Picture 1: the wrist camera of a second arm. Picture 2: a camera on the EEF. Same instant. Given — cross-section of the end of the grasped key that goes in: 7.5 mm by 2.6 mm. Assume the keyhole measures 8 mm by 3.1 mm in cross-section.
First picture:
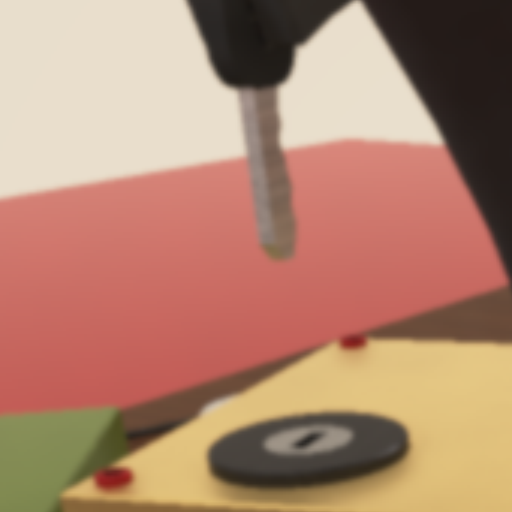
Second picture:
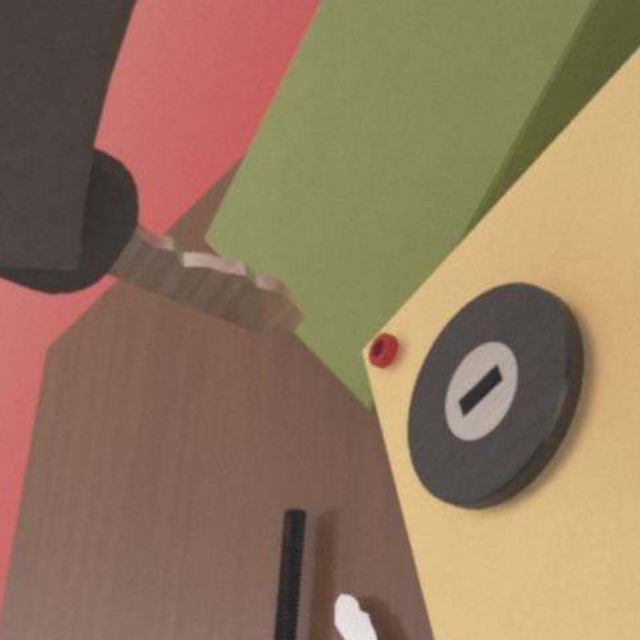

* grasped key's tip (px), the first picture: [282, 259]
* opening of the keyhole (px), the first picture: [308, 440]
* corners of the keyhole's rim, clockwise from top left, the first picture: [287, 447], [312, 431], [329, 432], [305, 448]
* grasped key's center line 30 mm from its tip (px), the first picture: [253, 51]
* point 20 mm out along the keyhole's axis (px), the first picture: [291, 316]
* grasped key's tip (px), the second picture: [298, 317]
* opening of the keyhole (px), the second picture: [480, 390]
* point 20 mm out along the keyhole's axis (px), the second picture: [357, 340]
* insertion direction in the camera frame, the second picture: [0.88, 0.33, 0.35]
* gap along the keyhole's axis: 29 mm
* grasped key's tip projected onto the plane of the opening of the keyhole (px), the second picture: [479, 391]
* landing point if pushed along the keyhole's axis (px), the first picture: [308, 440]
